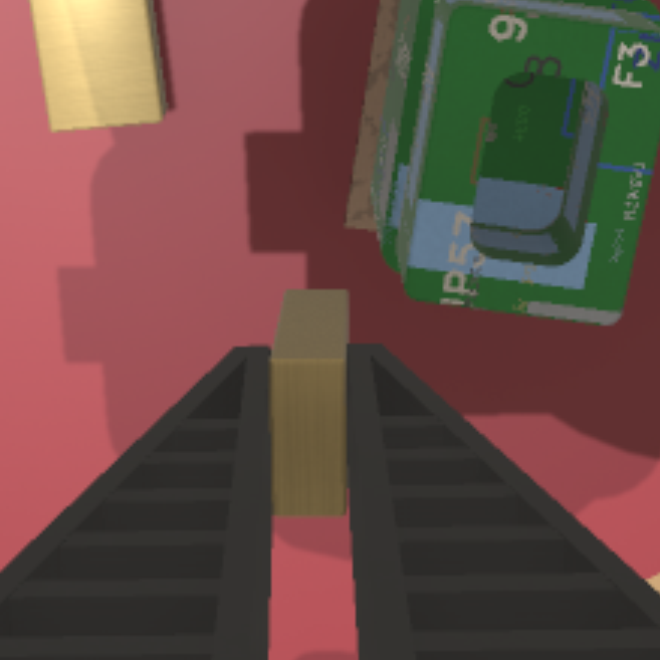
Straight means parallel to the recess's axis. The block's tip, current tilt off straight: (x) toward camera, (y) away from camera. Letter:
y
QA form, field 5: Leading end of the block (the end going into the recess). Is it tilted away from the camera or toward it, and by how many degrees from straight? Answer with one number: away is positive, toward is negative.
6°
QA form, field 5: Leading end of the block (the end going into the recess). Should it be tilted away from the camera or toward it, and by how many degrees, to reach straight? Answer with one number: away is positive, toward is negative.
-6°
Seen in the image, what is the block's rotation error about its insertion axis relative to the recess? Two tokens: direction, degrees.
anticlockwise 9
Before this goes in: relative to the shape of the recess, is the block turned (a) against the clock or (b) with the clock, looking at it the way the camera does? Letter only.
a
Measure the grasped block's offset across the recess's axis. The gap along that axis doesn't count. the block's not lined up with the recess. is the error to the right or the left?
to the left
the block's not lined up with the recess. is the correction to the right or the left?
to the right
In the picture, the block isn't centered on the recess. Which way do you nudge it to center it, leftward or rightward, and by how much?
Rightward, 32.0 mm
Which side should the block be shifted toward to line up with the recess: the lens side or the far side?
the lens side
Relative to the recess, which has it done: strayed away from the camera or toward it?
away
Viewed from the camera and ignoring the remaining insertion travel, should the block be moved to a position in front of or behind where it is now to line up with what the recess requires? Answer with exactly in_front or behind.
in_front
